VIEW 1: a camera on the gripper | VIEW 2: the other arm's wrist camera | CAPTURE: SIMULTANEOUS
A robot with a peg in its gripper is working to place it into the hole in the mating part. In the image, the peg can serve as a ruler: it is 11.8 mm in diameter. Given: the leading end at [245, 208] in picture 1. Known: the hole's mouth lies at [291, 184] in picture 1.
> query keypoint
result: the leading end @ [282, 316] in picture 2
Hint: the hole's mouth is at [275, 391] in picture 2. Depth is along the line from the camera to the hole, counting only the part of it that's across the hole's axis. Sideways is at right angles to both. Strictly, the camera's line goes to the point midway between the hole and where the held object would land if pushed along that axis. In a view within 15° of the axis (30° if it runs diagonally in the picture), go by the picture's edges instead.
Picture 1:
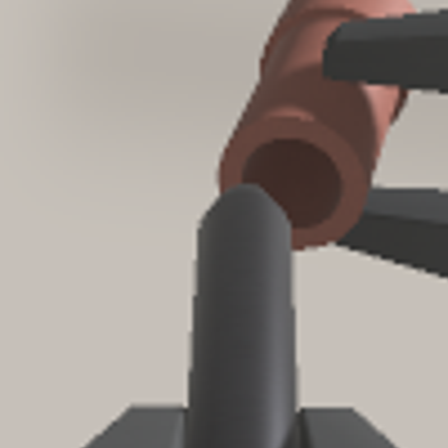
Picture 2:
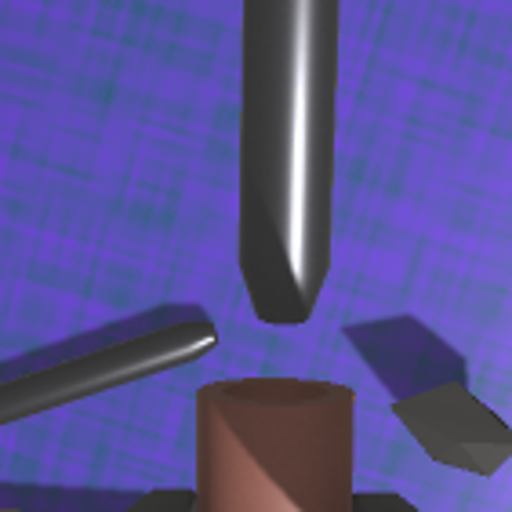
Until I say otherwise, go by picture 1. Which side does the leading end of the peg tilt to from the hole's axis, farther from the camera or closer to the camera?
farther
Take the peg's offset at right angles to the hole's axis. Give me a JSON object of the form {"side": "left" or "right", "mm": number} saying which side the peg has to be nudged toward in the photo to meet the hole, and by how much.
{"side": "right", "mm": 4}
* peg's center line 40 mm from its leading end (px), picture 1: [242, 385]
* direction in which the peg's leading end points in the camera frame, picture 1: [-0.03, -0.56, 0.83]
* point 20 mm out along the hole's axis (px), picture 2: [278, 234]
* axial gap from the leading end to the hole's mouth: 9 mm
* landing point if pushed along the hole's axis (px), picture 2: [281, 385]
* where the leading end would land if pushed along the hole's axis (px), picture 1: [259, 175]
